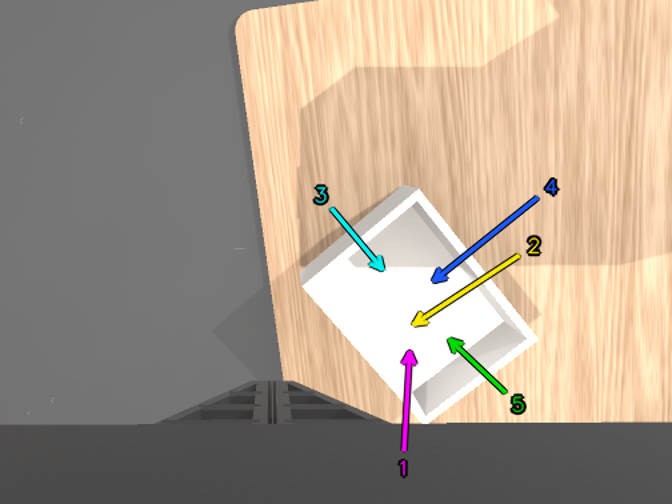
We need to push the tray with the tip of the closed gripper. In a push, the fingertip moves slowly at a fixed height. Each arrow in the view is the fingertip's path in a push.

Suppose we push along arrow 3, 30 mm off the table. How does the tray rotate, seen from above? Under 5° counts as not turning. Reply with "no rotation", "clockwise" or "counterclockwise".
no rotation
